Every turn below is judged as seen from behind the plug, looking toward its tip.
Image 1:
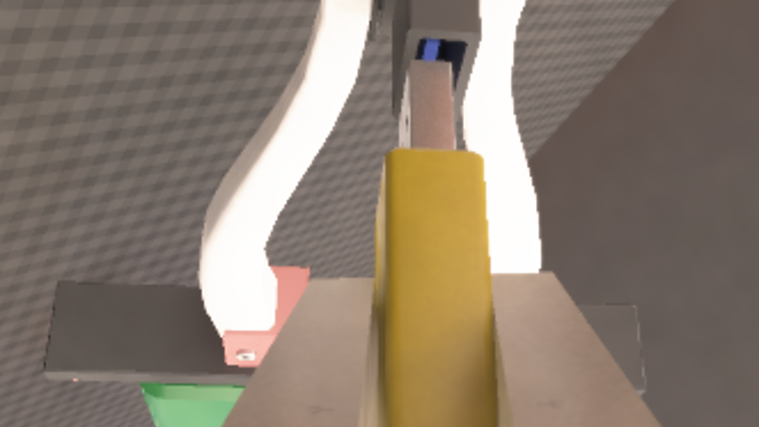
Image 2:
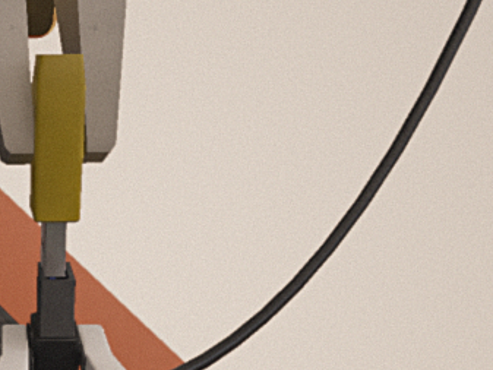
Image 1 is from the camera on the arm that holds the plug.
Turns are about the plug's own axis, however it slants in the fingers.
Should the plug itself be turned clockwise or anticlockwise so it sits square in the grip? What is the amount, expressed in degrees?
8° anticlockwise

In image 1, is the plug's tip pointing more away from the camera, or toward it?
Away

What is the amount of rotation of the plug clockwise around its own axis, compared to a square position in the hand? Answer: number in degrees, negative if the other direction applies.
8
